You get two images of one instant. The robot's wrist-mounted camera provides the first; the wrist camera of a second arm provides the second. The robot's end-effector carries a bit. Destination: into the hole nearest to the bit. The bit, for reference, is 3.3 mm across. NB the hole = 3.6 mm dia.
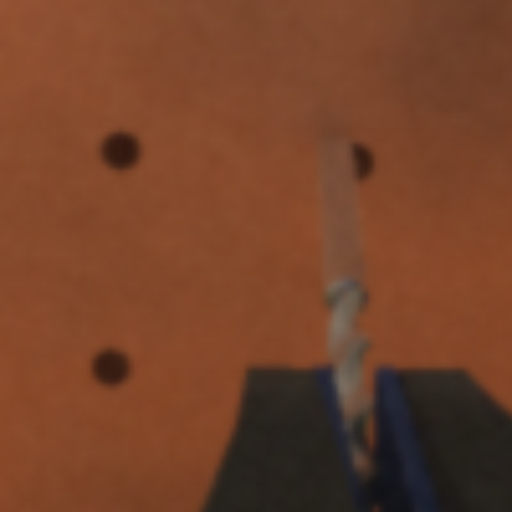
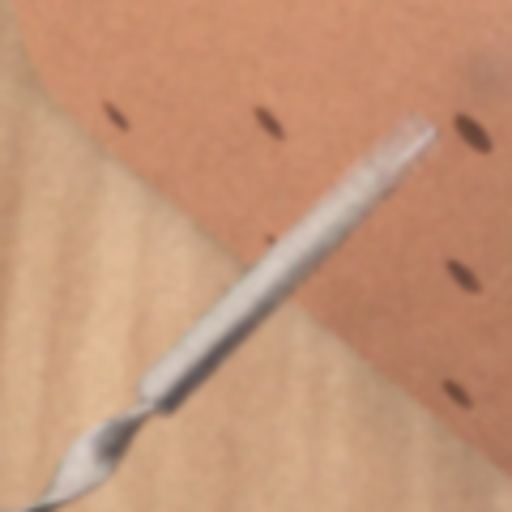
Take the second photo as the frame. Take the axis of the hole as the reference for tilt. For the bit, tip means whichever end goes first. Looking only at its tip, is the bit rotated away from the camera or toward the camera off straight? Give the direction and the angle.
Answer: Toward the camera, 7°
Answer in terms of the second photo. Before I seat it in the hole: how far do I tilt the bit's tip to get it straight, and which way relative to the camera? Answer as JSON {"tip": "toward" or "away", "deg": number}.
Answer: {"tip": "away", "deg": 7}
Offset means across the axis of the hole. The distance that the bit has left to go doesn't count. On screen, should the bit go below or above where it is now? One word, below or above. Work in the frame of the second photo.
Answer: below
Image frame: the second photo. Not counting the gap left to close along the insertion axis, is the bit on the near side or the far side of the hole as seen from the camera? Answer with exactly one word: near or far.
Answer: near
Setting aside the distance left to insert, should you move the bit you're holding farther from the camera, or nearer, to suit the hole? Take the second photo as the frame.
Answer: Farther
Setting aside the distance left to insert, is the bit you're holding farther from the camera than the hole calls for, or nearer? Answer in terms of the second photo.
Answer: Nearer
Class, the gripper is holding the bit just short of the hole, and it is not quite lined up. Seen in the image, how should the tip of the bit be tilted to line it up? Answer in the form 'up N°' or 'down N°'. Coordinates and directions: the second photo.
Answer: down 2°
